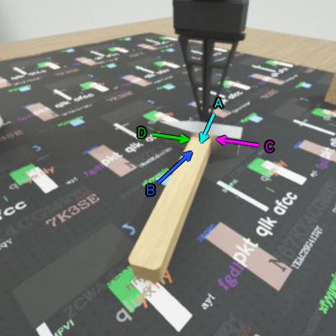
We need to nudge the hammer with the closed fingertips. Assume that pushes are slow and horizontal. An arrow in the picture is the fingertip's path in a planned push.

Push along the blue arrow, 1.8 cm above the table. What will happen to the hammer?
It slides, and turns counterclockwise by about 15° (seen from above).
